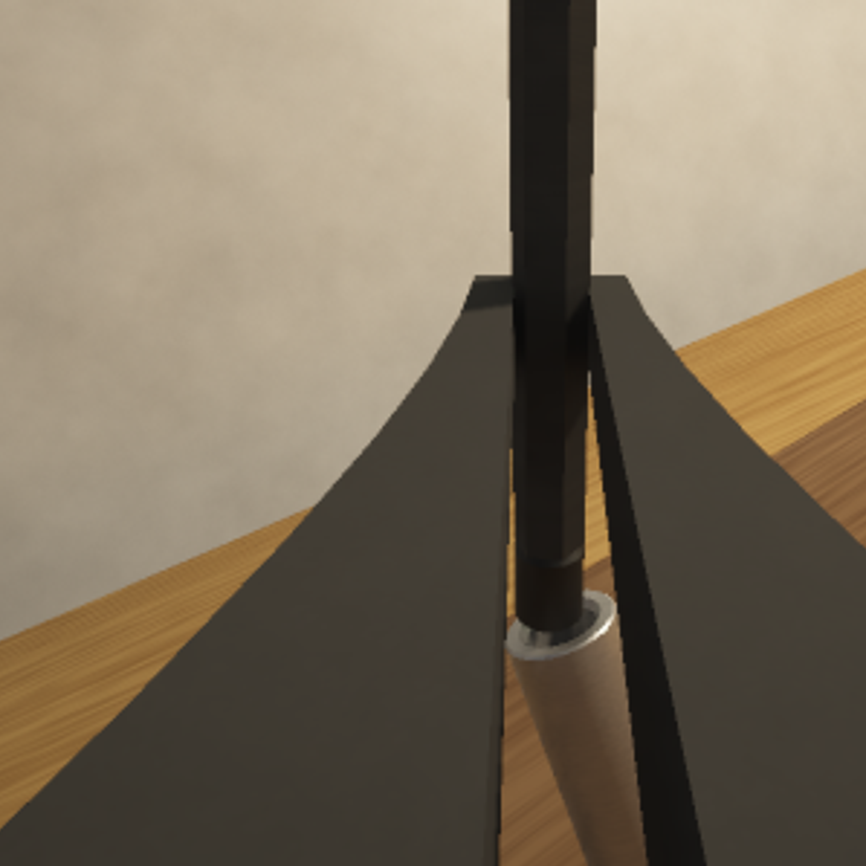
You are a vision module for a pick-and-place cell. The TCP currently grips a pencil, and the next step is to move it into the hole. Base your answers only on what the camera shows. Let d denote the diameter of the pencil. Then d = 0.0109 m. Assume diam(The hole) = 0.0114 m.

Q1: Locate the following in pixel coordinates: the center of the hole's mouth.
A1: [559, 621]

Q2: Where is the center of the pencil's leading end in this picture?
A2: [548, 613]

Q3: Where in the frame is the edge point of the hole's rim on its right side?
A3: [592, 608]

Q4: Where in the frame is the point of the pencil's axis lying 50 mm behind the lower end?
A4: [550, 320]

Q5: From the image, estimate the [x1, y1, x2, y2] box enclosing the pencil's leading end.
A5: [520, 594, 576, 632]

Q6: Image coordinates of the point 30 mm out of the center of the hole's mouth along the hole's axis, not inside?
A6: [496, 448]

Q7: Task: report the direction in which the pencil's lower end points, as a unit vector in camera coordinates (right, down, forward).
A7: [0.00, 0.93, 0.37]

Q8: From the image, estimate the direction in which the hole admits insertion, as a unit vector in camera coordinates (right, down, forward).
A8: [0.32, 0.93, 0.15]

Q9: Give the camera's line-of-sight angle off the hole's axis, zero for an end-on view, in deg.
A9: 63°

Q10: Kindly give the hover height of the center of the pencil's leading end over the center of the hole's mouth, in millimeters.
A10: 2 mm

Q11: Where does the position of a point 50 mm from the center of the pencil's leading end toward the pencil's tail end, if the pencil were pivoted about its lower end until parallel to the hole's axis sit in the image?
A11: [440, 317]

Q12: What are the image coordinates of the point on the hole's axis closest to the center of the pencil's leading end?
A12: [555, 611]

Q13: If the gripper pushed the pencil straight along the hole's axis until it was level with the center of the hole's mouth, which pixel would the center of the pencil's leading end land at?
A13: [552, 623]

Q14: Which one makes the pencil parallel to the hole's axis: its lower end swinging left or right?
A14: Right

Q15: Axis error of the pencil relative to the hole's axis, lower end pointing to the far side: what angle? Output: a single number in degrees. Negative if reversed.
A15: 16

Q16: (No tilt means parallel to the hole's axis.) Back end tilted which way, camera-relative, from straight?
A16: Toward the camera.

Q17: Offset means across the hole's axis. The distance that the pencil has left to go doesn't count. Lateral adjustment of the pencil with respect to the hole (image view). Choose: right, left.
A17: Right

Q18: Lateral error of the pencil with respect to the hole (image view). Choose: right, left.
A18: Left

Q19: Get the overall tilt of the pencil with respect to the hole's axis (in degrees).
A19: 22°
